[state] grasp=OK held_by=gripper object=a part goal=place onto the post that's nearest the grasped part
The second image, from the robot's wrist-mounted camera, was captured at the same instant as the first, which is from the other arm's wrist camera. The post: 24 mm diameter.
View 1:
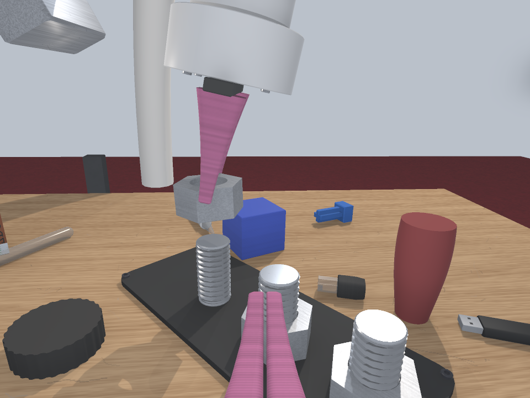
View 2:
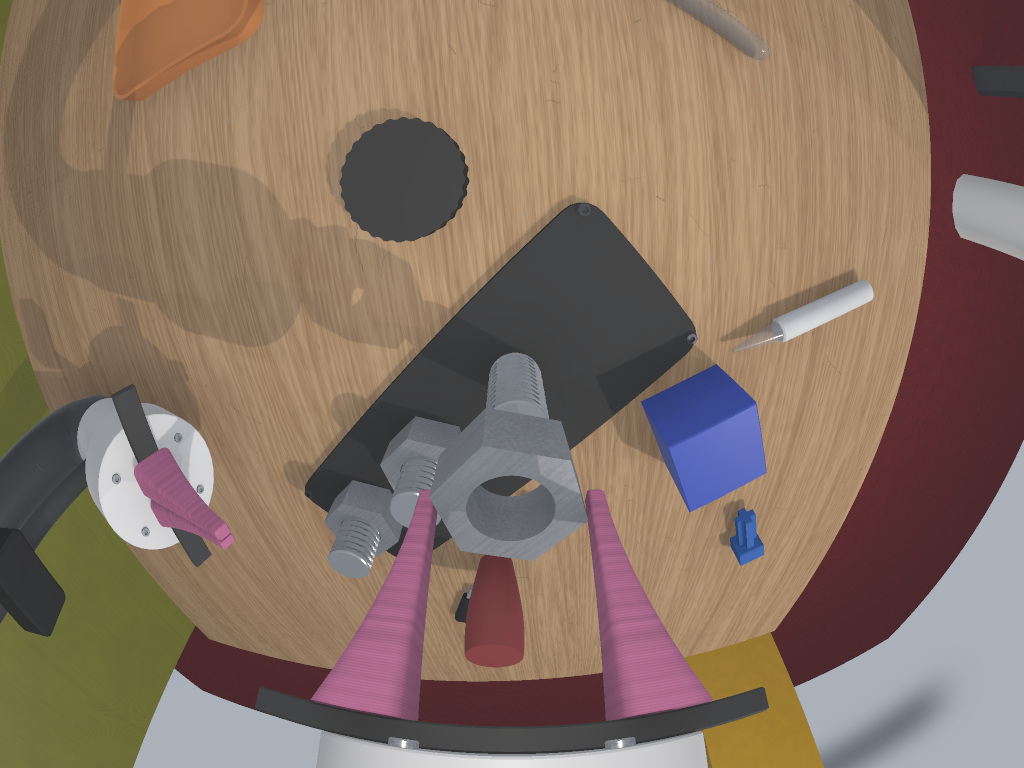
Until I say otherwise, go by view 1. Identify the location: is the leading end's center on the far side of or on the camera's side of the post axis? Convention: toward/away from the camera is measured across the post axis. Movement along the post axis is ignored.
Camera's side
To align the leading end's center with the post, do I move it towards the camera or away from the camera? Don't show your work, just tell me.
Away
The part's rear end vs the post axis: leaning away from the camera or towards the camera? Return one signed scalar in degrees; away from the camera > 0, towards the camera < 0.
1
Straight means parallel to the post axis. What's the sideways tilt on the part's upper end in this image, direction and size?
Left, 2°
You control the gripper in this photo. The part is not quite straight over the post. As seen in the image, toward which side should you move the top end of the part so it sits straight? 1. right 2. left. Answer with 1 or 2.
1
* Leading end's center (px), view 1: (210, 211)
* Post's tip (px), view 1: (212, 240)
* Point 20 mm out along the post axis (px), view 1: (212, 213)
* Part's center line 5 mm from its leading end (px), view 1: (210, 203)
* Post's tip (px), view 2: (517, 429)
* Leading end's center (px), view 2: (510, 466)
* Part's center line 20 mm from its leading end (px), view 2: (510, 509)
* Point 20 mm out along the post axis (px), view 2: (518, 463)
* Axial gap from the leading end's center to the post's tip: 22 mm
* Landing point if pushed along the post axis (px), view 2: (509, 428)
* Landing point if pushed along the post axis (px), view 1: (211, 241)
